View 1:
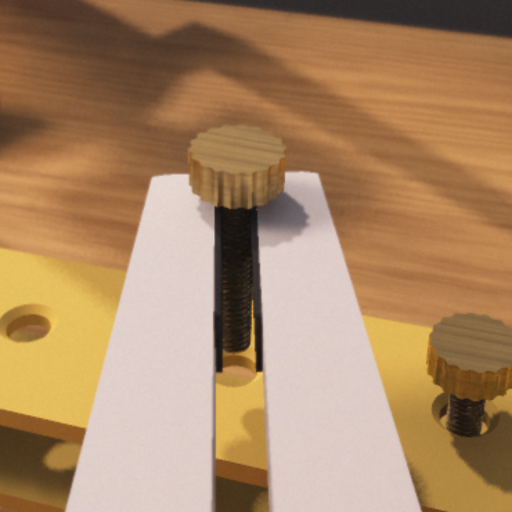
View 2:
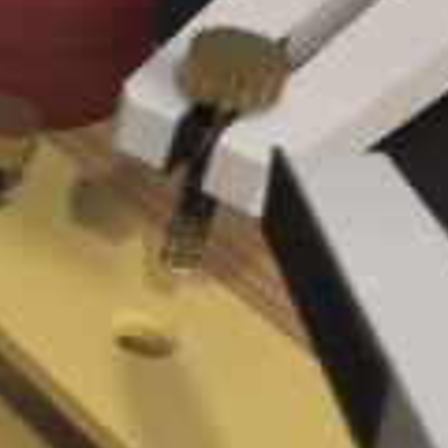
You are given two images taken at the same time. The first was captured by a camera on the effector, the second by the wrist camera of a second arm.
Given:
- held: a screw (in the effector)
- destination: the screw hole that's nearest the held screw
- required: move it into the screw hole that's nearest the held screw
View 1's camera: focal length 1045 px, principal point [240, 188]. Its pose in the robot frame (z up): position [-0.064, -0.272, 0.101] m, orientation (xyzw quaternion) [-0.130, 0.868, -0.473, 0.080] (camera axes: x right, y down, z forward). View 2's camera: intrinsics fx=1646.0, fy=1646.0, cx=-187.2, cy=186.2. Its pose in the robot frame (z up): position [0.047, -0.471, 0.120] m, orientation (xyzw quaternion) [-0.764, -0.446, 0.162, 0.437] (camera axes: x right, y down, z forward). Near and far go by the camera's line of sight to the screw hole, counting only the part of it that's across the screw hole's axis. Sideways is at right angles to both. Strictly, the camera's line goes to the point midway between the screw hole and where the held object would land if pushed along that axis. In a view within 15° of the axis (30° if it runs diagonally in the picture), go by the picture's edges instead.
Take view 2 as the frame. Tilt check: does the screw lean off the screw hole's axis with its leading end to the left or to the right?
Right

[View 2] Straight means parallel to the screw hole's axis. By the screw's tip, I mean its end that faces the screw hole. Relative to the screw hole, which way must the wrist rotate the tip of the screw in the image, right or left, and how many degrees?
Left, 2 degrees

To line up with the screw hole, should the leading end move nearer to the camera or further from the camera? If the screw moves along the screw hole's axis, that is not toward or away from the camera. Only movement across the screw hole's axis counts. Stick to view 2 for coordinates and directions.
Nearer

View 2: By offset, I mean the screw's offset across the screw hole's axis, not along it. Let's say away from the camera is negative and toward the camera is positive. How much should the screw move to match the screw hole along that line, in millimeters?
+4.0 mm

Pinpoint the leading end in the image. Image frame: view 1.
[233, 343]

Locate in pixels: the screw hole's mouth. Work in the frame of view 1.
[233, 364]

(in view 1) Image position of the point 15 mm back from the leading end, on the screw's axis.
[235, 230]

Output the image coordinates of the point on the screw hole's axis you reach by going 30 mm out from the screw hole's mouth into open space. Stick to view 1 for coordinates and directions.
[228, 143]

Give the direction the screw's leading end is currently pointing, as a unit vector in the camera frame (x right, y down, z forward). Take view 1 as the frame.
[-0.02, 0.85, 0.53]

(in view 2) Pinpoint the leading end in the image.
[179, 262]

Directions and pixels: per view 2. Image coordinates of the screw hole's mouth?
[142, 333]

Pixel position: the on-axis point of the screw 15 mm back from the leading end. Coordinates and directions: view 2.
[215, 138]

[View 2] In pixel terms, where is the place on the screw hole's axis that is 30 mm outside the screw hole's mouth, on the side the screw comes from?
[225, 84]

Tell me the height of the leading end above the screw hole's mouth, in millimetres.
7.0

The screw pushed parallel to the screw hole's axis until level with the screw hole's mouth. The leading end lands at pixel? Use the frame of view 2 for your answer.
[161, 315]

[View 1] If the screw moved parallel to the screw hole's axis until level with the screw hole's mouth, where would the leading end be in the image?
[234, 390]
